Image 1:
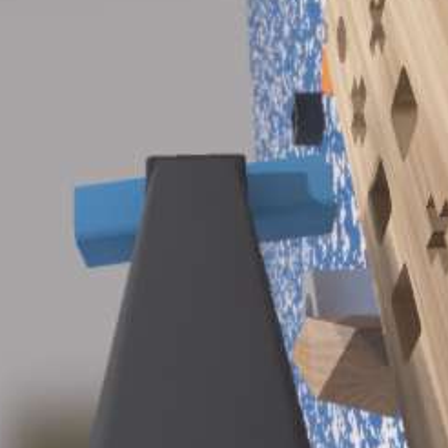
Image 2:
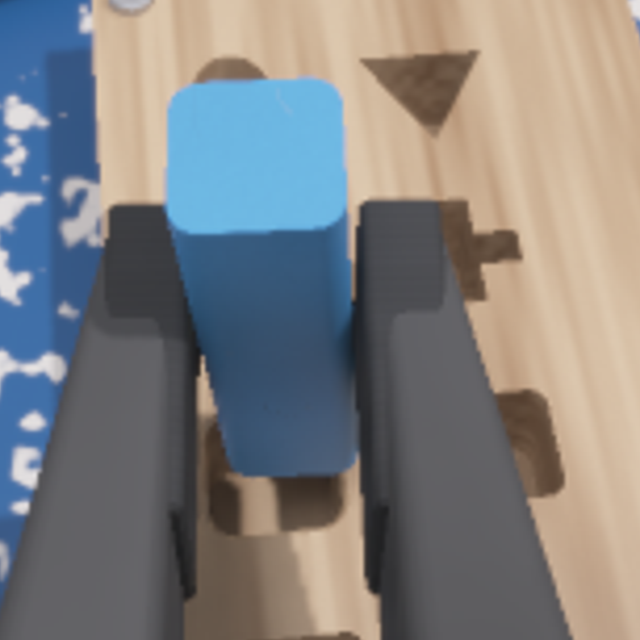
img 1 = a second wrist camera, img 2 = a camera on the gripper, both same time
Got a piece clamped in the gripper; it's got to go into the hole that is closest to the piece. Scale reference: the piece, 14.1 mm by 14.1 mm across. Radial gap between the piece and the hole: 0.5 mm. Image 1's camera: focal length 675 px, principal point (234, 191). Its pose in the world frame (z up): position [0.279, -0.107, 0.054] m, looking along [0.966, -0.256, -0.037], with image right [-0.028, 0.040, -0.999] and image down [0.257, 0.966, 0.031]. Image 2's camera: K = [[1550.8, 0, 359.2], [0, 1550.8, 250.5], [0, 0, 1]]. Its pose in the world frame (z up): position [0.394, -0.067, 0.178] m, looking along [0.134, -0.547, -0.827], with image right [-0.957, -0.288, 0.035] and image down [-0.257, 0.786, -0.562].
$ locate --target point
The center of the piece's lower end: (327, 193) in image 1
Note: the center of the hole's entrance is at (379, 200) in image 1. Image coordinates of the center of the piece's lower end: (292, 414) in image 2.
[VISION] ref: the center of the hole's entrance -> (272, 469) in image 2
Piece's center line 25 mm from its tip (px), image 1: (212, 209)
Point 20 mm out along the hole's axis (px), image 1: (287, 203)
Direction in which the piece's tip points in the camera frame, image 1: [0.99, -0.14, 0.04]
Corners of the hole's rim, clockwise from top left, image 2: (201, 417), (330, 404), (346, 522), (211, 537)
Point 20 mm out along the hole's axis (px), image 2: (270, 383)
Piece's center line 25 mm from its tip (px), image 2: (278, 312)
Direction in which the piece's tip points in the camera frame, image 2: [0.02, 0.48, 0.88]
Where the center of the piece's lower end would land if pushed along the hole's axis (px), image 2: (292, 462)
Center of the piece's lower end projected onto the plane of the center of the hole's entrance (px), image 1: (380, 191)
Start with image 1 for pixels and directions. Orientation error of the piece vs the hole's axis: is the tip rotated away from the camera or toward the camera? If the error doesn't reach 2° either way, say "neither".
neither
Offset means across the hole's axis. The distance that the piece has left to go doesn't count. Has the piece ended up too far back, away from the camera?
No
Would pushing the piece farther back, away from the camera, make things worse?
No
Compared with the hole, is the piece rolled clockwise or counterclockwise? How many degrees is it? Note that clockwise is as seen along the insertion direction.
Clockwise, 5°
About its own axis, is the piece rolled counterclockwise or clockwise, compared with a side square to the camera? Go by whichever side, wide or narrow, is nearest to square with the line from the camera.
Counterclockwise
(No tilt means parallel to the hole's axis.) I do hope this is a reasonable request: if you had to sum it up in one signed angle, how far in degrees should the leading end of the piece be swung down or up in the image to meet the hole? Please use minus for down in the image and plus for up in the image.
-6°
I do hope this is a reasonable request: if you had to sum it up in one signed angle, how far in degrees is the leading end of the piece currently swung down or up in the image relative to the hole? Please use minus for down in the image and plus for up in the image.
+6°
